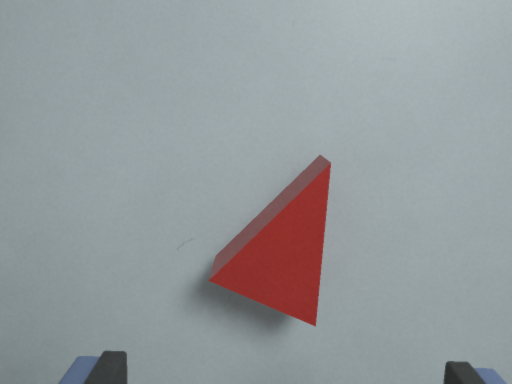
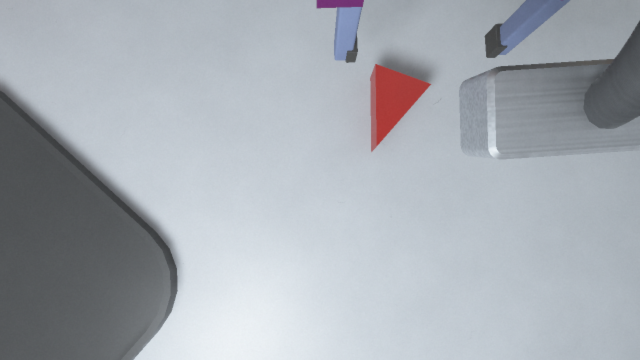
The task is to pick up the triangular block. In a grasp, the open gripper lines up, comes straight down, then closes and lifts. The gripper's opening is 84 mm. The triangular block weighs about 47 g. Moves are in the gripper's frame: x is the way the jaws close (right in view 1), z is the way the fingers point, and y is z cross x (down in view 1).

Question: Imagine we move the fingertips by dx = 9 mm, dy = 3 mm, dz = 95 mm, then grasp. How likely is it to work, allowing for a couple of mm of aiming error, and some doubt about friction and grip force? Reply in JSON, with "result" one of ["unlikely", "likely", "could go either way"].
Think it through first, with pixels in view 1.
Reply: Open fingertips: (203, 267) and (382, 273)
Their height above the table: 8 mm
Way in: clear.
The fingers overlap it by 25 mm from their tips.
Width at the pads: 46 mm
Once gripped, the pads press on it head-on.
Weight: about 47 g
Center of mass: (282, 246), 16 mm horizontally from the middle of where it's gripped
The pads can hold that.
Answer: {"result": "likely"}
